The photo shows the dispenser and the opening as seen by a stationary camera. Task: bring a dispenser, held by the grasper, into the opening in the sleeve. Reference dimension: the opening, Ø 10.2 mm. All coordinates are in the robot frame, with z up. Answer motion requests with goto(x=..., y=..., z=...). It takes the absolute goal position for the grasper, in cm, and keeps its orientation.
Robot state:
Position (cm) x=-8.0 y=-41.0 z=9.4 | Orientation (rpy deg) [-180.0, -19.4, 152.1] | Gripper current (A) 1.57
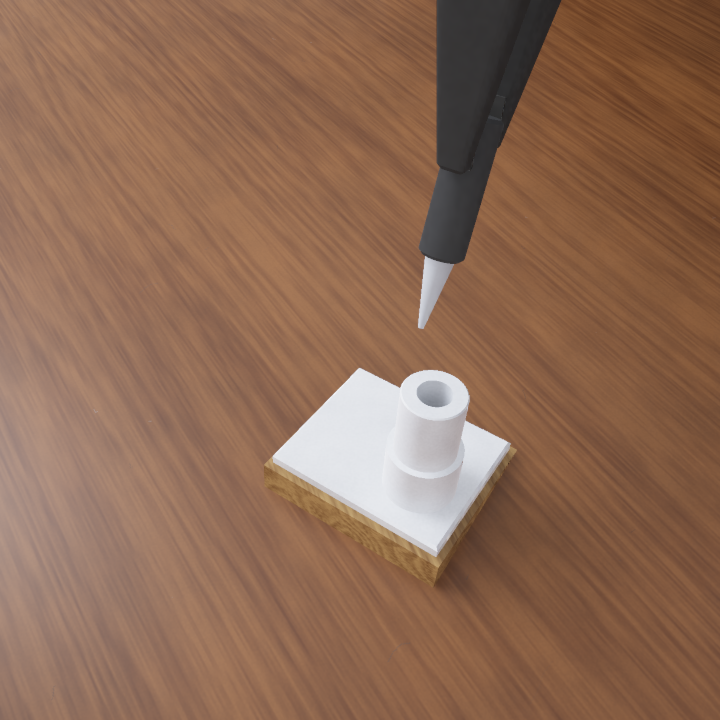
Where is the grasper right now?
x=-8.0 y=-41.0 z=9.4
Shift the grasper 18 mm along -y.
goto(x=-8.0, y=-42.8, z=9.4)
